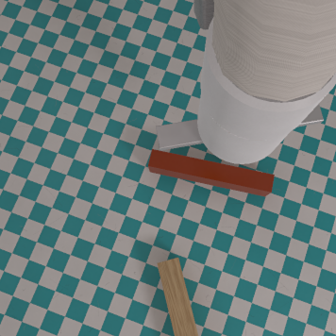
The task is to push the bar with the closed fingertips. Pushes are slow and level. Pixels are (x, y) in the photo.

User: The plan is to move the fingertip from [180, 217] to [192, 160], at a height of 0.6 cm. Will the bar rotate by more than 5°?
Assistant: Yes

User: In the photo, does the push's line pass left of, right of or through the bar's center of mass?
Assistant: Left of it

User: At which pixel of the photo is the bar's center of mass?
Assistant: [210, 173]

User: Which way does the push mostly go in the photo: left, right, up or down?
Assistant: up
